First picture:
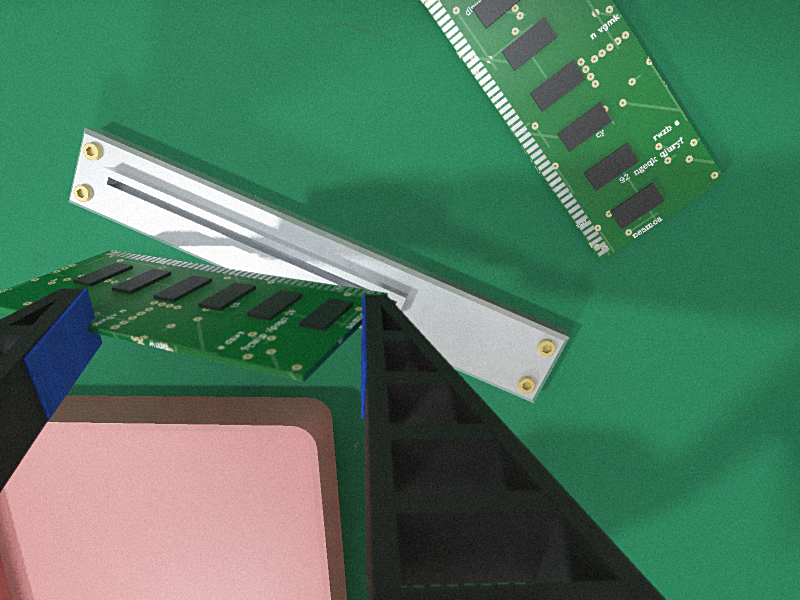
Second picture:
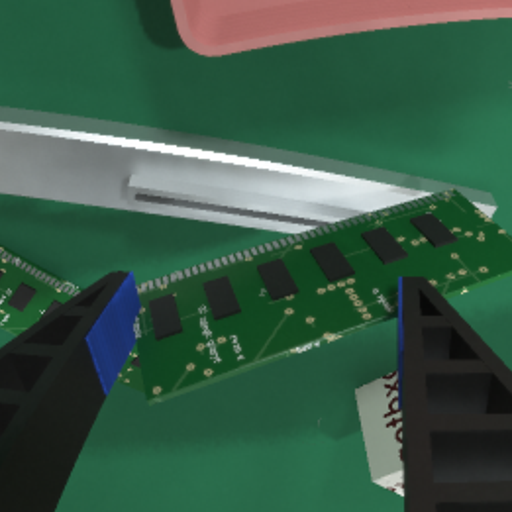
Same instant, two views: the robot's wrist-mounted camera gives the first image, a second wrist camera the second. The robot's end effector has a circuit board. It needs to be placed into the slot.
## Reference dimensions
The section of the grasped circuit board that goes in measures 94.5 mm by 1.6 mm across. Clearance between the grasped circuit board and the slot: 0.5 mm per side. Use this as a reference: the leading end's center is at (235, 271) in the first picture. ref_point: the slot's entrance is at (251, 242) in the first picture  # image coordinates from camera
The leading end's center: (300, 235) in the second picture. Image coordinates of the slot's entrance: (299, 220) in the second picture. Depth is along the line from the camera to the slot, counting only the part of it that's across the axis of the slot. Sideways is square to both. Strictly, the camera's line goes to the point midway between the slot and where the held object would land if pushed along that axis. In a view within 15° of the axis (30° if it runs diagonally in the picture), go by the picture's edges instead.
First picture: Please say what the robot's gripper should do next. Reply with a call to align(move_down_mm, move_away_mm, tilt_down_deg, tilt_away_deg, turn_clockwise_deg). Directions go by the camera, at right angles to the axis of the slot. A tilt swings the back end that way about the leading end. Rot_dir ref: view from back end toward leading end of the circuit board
align(-5.5, -2.8, -2, -18, 21)
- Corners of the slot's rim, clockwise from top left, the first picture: (112, 178), (392, 299), (389, 306), (111, 186)
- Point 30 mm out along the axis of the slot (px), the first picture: (205, 261)
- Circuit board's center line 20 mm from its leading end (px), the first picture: (184, 299)
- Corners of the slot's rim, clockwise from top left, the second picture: (140, 193), (442, 240), (439, 246), (139, 200)
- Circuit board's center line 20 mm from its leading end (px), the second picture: (326, 275)
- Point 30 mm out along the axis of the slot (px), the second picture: (307, 299)
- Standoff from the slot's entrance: 12.7 mm
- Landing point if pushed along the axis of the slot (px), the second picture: (297, 204)
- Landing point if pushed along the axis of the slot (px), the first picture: (252, 262)

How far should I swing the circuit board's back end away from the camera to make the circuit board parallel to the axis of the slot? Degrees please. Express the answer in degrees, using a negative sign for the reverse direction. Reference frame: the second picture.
11

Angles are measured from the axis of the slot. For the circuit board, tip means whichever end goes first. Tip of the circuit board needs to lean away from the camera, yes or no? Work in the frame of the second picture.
No
